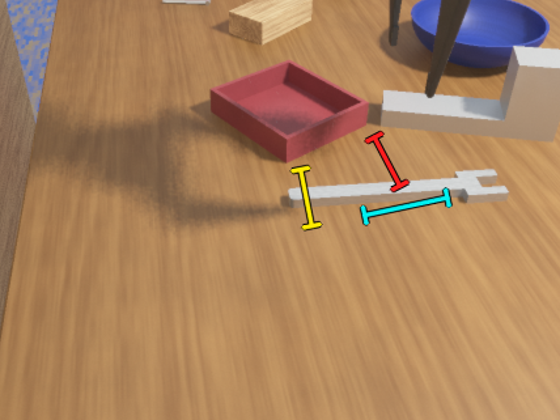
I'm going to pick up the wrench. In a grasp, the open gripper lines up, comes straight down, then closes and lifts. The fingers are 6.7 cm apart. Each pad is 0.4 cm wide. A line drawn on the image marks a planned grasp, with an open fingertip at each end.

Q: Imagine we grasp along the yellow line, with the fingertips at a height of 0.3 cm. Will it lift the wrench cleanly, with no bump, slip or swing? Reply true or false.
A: true
